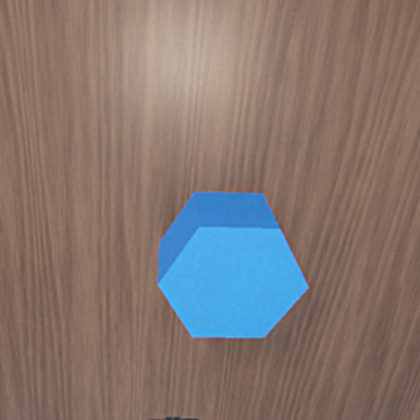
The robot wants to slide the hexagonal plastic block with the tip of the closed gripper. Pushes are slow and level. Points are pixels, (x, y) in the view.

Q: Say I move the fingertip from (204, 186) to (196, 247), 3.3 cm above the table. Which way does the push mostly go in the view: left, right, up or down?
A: down

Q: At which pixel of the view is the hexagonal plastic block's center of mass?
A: (228, 263)

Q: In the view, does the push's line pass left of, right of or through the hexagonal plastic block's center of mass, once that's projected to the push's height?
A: Left of it

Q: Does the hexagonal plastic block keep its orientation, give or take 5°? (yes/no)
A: no
